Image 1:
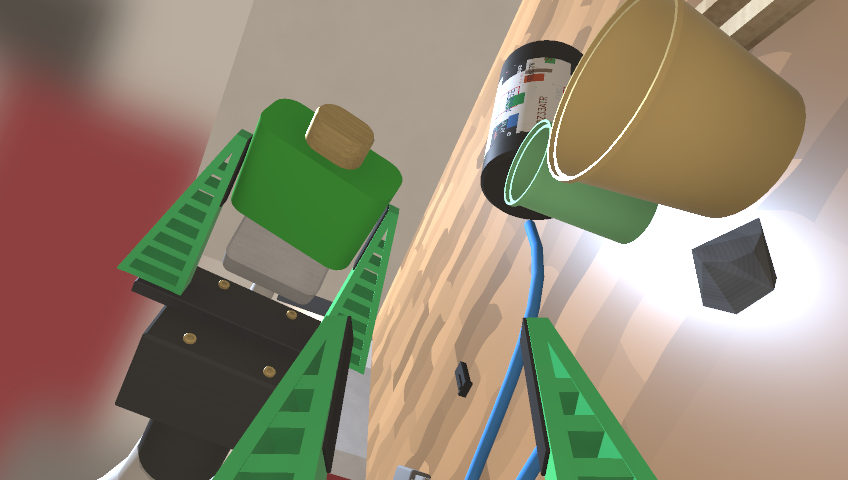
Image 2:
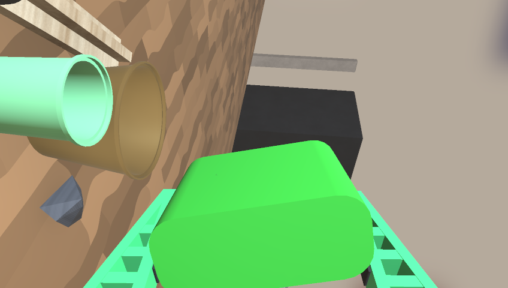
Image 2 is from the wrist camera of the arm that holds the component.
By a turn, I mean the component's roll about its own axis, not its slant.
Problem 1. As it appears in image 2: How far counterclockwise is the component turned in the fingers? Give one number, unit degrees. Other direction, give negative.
+10
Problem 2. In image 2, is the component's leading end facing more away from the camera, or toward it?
away
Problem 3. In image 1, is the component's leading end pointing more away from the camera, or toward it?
toward
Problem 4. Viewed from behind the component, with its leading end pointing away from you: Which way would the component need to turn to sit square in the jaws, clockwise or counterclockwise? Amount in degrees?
10 degrees clockwise
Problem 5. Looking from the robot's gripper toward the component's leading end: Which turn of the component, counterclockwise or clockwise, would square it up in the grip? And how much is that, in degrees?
10 degrees clockwise
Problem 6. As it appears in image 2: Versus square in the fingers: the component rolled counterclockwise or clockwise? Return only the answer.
counterclockwise
